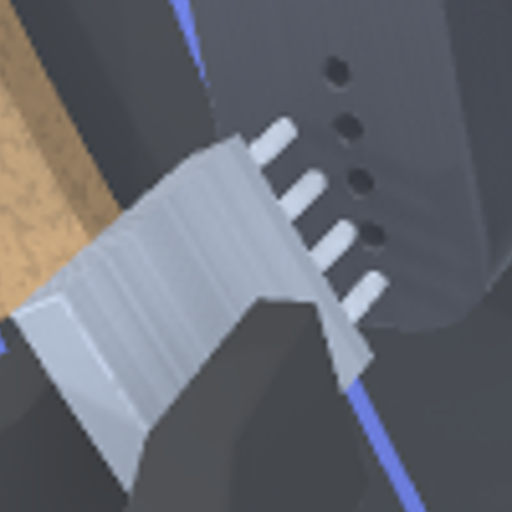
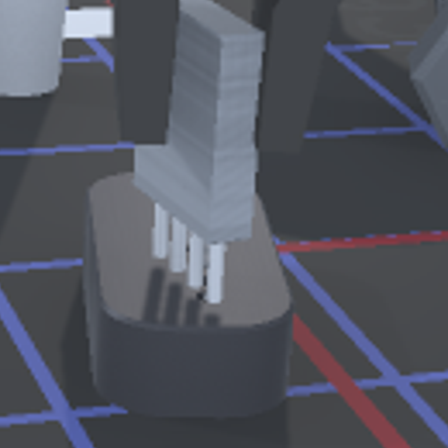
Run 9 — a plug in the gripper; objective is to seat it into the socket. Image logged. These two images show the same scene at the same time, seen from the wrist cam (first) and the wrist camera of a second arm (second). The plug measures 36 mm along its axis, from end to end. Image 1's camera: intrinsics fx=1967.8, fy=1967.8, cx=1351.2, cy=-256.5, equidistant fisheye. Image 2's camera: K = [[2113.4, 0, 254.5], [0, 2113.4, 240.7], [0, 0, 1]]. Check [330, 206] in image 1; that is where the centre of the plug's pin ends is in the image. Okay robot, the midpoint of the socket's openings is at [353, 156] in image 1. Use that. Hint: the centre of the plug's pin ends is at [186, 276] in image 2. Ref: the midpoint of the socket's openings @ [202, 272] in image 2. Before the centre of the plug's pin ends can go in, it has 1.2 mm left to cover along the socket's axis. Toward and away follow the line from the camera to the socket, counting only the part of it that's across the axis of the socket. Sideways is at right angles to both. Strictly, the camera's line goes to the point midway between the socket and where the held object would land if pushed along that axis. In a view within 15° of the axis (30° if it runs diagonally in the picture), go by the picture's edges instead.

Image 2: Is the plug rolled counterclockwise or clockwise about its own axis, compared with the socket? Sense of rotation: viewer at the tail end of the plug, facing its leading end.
counterclockwise
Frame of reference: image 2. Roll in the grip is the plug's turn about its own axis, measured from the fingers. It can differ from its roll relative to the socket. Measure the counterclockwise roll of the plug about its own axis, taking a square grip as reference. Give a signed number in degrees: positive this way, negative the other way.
22
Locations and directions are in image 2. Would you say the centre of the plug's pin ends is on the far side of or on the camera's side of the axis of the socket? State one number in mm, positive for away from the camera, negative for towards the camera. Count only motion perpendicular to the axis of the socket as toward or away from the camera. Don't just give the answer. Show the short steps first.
Image 2: leading end at [186, 276], socket at [202, 272]
Image 1: leading end at [330, 206], socket at [353, 156]
Let g be the gap along the axis, d the offset away from image 2's camera, and s the offset to the right in image 2
s ≈ -2.2 mm
In image 2 it looks -0.7 mm out along the axis: 0.92 g + 0.4 d = -0.7
In image 1 it looks 4.5 mm out along the axis: 0.63 g - 0.55 d - 0.54 s = 4.5
Solving: g = 1.2 mm, d = -4.6 mm
Answer: -4.6
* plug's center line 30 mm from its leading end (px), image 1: [157, 386]
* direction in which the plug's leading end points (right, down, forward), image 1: [0.00, -0.25, 0.97]
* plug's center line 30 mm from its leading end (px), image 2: [200, 58]
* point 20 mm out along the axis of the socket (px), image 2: [212, 131]
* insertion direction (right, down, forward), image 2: [-0.07, 0.92, 0.39]
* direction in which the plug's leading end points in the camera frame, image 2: [-0.07, 0.92, 0.39]
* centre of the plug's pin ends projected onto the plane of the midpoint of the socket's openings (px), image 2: [185, 285]
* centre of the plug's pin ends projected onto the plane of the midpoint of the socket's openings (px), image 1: [337, 199]
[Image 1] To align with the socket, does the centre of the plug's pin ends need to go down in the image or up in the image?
up
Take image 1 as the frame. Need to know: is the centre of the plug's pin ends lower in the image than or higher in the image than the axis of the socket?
lower
